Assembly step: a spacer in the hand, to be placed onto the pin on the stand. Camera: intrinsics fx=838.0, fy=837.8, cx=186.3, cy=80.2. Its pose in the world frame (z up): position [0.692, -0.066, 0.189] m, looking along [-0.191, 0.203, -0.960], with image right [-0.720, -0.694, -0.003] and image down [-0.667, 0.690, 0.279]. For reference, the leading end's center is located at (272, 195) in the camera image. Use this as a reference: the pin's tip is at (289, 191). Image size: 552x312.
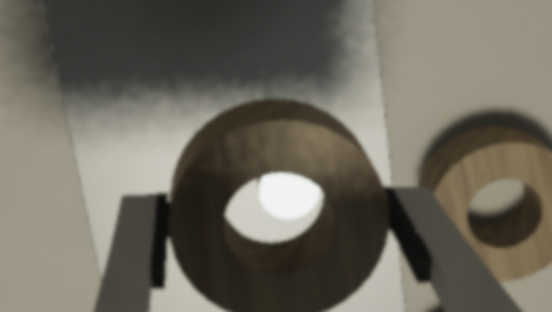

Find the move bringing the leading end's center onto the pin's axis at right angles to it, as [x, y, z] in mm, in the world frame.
[-16.3, 5.6, 0.0]
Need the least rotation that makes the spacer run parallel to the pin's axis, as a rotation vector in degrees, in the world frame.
[0, 0, 0]
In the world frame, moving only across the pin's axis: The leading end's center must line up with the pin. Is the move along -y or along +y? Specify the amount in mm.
5.6 mm +y
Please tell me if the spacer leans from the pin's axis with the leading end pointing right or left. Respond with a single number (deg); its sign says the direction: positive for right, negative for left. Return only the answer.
0
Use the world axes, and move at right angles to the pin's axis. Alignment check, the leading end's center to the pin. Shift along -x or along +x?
-x
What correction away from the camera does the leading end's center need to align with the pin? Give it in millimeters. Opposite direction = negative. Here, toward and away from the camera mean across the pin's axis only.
16.9
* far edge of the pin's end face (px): (295, 217)
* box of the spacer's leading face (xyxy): [170, 98, 374, 286]
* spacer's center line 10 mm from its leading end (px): (277, 219)
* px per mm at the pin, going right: 4.3
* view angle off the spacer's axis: 24°
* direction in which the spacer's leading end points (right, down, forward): [0.00, -0.28, 0.96]
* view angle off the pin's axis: 25°
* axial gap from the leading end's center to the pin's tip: 37.0 mm
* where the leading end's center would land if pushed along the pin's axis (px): (256, 128)
